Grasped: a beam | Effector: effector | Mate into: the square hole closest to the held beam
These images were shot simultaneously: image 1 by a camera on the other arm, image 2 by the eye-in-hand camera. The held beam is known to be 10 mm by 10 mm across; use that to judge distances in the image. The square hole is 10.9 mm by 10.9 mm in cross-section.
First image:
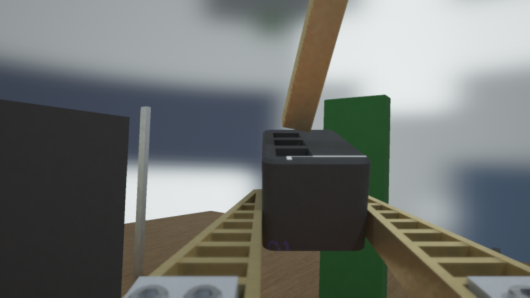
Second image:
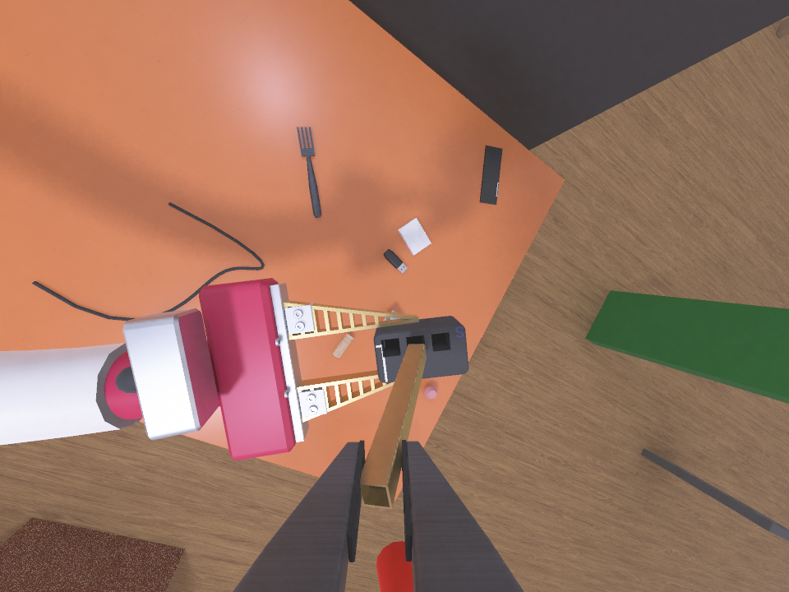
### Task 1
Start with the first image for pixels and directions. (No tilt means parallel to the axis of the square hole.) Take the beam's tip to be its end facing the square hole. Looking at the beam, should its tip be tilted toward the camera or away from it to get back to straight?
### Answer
toward

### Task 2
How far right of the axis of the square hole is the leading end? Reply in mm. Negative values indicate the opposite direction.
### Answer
+2

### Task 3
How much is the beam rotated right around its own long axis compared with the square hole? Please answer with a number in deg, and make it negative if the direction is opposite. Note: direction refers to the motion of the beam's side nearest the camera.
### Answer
0

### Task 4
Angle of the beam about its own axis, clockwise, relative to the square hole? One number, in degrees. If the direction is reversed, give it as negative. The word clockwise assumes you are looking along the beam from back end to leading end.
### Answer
0

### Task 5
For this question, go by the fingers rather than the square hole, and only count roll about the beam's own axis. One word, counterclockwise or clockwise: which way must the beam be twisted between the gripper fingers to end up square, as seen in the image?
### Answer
clockwise

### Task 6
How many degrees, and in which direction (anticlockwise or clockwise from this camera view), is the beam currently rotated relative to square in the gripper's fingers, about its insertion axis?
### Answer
8°, anticlockwise
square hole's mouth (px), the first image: [289, 142]
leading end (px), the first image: [295, 124]
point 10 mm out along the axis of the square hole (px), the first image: [289, 114]
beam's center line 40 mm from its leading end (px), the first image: [327, 2]
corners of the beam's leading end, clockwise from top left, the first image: [281, 116], [307, 121], [310, 132], [282, 127]
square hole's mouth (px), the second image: [416, 344]
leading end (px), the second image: [417, 351]
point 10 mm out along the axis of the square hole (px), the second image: [417, 349]
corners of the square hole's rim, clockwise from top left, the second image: [406, 337], [423, 335], [425, 352], [408, 354]
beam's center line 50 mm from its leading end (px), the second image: [399, 410]
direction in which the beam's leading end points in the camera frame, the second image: [0.22, -0.33, 0.92]
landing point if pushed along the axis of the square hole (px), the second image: [416, 348]
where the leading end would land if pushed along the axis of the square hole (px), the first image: [295, 142]
